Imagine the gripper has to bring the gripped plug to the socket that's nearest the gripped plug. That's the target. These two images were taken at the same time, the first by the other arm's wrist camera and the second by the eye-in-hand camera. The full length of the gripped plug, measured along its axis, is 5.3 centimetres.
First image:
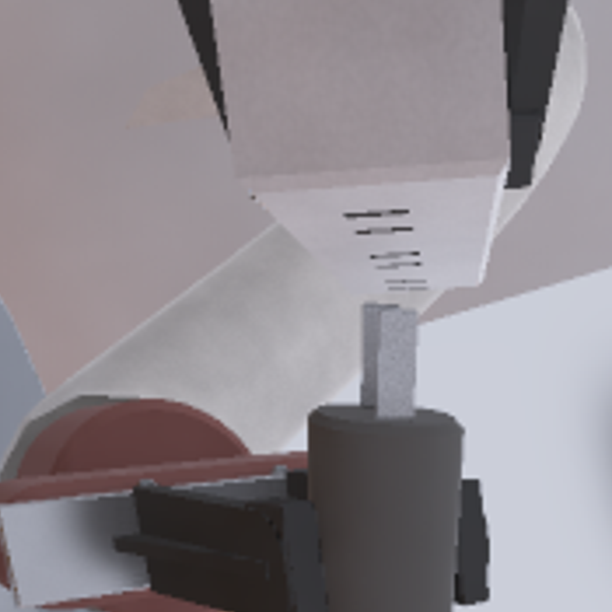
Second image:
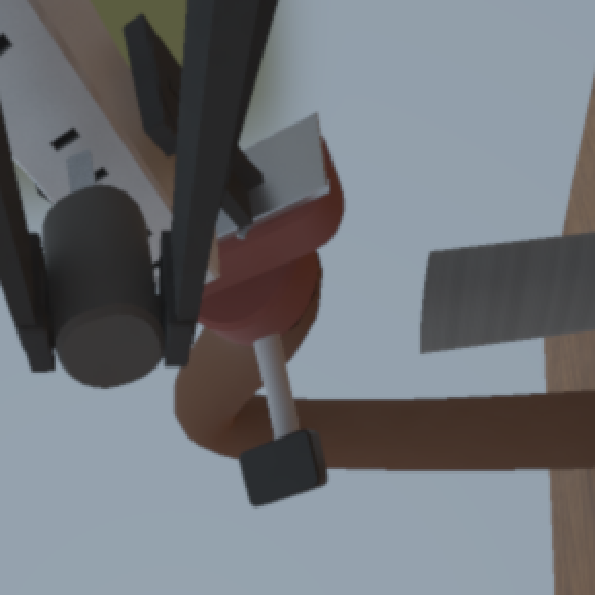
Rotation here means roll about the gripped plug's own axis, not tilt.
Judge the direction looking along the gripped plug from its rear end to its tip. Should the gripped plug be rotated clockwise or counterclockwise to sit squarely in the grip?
clockwise
